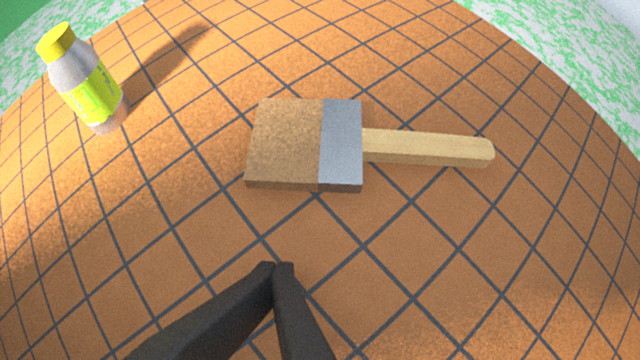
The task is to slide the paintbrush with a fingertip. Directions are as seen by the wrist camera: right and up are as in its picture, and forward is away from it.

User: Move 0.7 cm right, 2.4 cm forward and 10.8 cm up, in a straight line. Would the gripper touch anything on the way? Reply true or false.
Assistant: false
